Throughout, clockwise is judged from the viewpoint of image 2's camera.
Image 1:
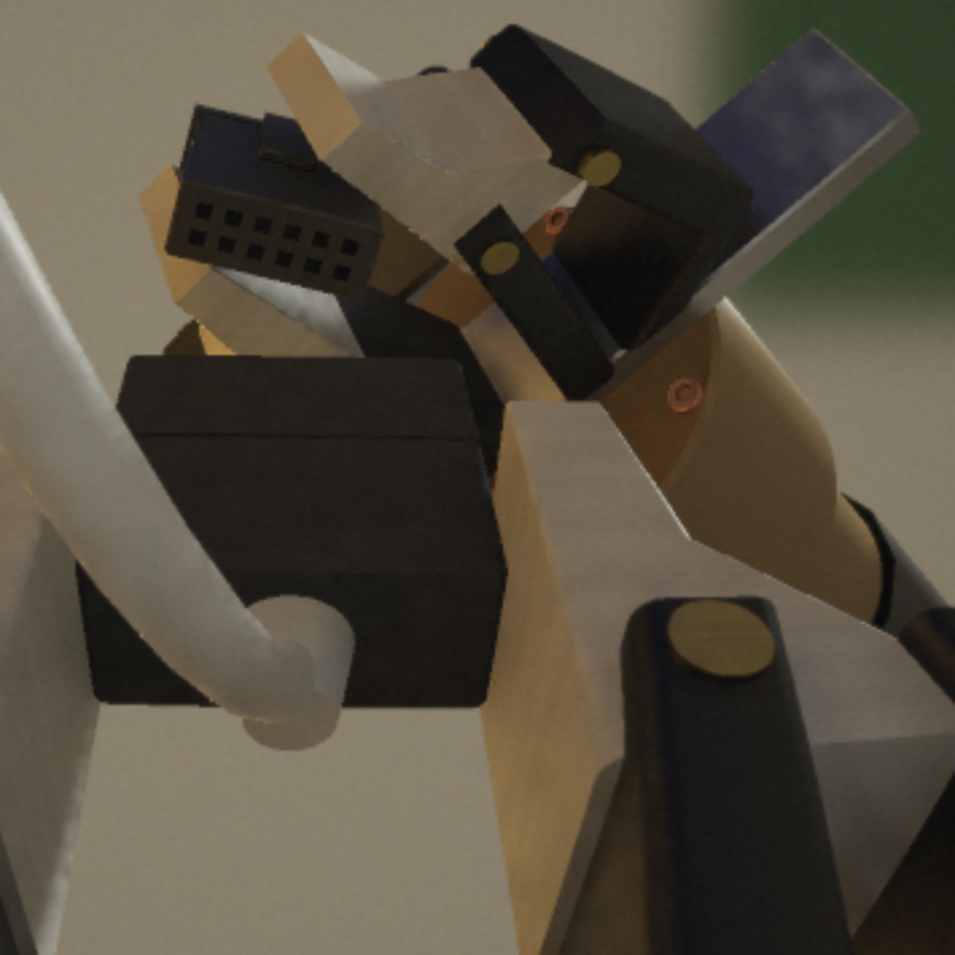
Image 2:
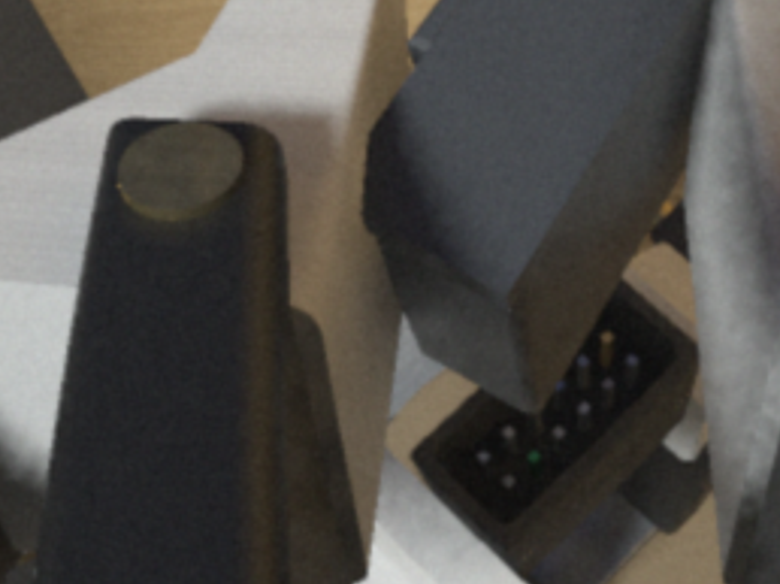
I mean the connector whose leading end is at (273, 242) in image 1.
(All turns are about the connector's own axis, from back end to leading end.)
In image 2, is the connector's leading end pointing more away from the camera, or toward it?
Away
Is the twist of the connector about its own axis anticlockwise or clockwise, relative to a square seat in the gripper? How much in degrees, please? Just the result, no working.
29° clockwise
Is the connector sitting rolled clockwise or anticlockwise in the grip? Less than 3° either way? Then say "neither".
Clockwise
